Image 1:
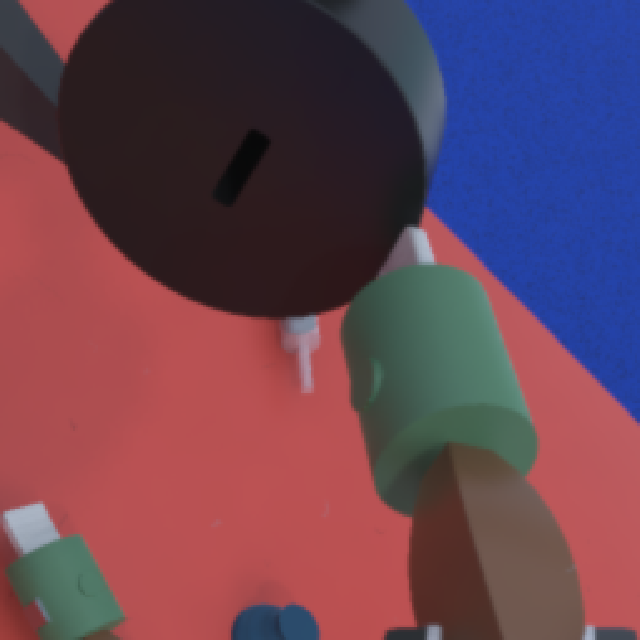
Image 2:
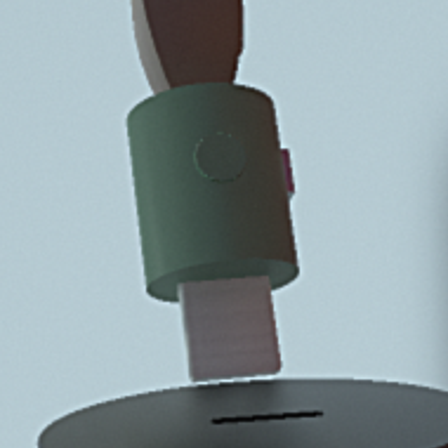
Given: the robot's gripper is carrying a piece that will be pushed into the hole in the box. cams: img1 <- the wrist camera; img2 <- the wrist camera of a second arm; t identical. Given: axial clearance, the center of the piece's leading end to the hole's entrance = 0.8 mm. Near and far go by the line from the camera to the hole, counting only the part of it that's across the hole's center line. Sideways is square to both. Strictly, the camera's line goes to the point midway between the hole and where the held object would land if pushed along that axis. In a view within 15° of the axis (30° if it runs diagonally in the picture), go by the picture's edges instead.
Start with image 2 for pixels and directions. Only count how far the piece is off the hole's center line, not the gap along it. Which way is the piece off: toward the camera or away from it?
Away from the camera, 26.0 mm.
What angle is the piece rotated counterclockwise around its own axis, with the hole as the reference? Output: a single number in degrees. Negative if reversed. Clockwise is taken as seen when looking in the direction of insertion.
6
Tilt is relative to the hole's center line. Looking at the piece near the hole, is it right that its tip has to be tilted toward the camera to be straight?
No
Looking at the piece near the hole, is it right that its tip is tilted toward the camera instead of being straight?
Yes
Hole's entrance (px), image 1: [240, 168]
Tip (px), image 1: [397, 260]
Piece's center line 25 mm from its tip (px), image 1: [431, 376]
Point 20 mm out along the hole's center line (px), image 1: [202, 237]
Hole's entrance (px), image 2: [267, 417]
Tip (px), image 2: [236, 376]
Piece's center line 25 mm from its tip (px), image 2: [214, 215]
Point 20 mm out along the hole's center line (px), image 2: [258, 254]
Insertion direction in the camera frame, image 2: [0.05, 0.99, 0.15]
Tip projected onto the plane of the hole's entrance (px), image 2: [236, 381]
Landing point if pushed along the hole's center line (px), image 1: [398, 258]
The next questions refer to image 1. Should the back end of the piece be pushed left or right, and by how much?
Left, 21°
